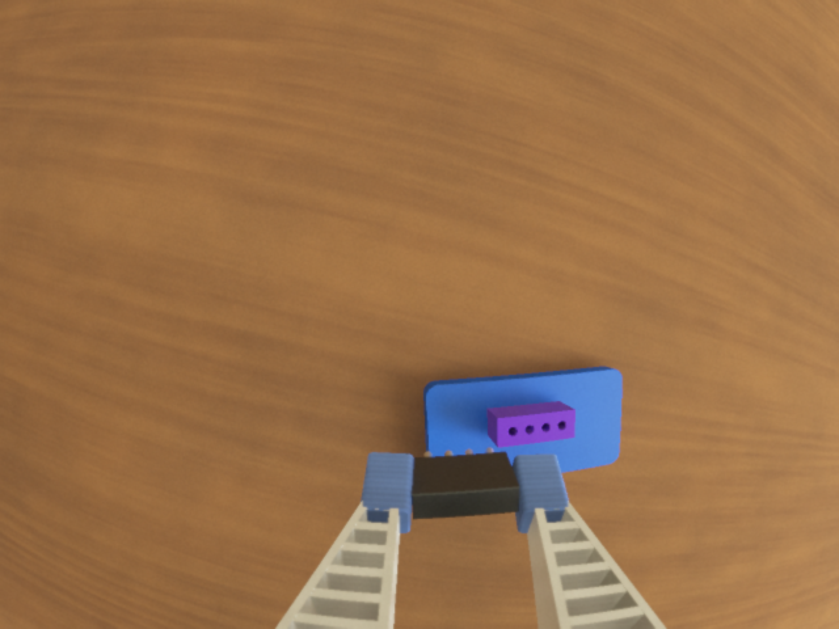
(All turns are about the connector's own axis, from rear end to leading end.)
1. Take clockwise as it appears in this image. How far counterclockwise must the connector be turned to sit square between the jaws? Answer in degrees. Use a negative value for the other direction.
-5

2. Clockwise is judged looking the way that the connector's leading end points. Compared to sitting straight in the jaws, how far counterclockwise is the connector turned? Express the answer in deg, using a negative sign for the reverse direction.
5

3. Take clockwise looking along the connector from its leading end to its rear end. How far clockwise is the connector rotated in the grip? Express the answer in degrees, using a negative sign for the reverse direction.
5
